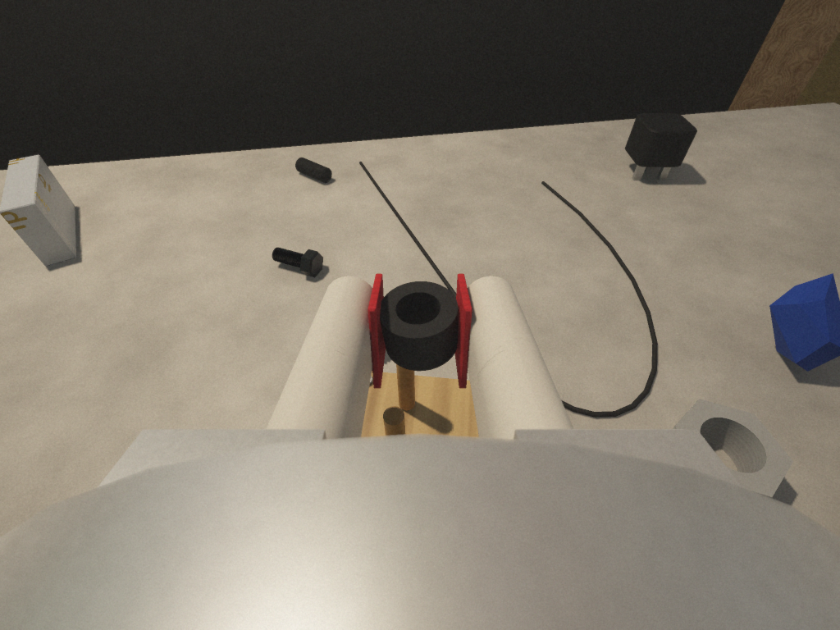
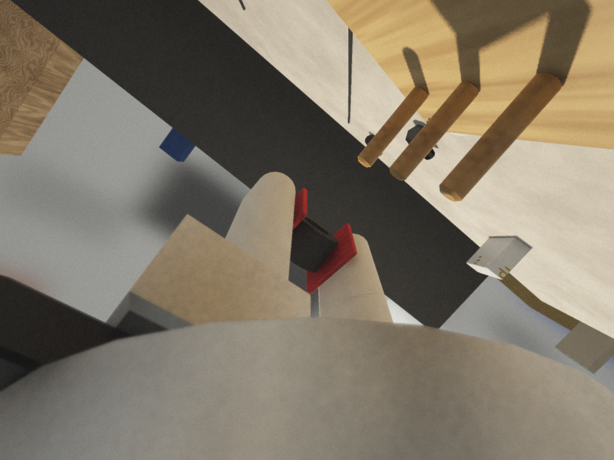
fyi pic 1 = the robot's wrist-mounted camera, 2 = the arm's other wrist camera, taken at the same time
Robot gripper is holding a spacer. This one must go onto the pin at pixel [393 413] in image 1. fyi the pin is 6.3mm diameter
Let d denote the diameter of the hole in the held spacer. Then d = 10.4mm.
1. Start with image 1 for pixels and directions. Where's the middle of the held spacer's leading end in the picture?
(421, 341)

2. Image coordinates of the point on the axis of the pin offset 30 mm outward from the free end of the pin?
(387, 350)

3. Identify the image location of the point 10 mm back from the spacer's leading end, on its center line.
(418, 314)

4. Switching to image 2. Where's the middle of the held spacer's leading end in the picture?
(316, 225)

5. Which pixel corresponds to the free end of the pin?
(395, 176)

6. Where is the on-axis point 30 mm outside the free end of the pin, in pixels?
(333, 249)

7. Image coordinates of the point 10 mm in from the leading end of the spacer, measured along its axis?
(299, 250)

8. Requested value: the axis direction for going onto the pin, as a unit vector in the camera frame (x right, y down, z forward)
[0.63, -0.77, -0.12]

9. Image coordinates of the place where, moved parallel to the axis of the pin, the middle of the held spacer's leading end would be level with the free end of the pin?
(372, 158)

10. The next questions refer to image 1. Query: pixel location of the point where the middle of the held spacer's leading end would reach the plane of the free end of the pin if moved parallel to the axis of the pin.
(421, 401)

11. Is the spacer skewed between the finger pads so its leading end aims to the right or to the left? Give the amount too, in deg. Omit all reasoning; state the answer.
4 degrees right

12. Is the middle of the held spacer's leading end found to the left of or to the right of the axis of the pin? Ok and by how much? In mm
8.4 mm right

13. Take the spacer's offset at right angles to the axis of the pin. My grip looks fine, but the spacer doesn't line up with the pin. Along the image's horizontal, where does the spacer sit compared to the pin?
To the right of it.

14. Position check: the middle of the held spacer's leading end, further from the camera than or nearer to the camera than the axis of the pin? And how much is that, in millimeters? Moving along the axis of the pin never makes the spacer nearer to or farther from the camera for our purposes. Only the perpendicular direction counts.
3.8 mm further

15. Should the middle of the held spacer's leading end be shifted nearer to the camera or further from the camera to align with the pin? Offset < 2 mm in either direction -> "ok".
nearer

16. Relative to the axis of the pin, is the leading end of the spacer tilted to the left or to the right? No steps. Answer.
right

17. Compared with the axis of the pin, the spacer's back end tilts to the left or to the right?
left

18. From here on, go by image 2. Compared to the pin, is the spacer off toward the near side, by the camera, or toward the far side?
Toward the far side, 0.7 mm.

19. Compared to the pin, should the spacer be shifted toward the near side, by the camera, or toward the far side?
Toward the near side, 0.7 mm.
